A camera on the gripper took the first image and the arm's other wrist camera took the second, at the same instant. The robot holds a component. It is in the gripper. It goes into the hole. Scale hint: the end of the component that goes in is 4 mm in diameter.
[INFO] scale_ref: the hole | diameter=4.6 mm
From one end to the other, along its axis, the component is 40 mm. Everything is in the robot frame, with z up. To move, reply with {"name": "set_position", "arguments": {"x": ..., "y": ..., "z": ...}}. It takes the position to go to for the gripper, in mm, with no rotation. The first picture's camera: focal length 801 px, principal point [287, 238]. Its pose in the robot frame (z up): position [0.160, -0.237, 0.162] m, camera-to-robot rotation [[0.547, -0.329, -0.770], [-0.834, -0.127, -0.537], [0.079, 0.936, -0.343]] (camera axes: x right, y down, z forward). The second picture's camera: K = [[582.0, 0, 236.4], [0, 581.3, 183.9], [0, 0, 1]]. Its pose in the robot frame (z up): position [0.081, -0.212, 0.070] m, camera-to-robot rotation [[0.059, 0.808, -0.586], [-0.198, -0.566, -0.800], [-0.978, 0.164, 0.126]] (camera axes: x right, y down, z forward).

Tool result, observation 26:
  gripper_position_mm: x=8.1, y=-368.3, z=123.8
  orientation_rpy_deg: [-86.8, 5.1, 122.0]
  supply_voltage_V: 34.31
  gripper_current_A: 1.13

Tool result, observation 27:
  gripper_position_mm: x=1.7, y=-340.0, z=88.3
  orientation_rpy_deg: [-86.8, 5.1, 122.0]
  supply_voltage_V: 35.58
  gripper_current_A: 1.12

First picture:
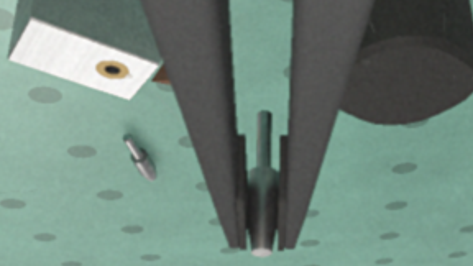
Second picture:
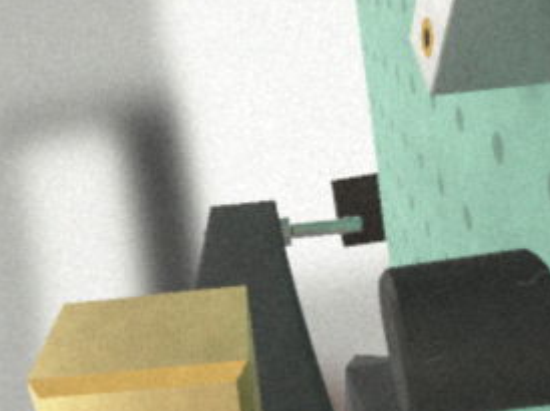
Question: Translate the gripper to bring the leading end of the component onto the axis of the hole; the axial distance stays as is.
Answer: {"name": "set_position", "arguments": {"x": -28.2, "y": -308.0, "z": 85.0}}

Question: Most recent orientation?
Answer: [-86.8, 5.1, 122.0]

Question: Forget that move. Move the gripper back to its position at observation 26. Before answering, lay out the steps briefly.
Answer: Now at x=1.7, y=-340.0, z=88.3
Move by x=6.4, y=-28.3, z=35.5
x: 1.7 + 6.4 = 8.1
y: -340.0 - 28.3 = -368.3
z: 88.3 + 35.5 = 123.8
Final answer: {"name": "set_position", "arguments": {"x": 8.1, "y": -368.3, "z": 123.8}}
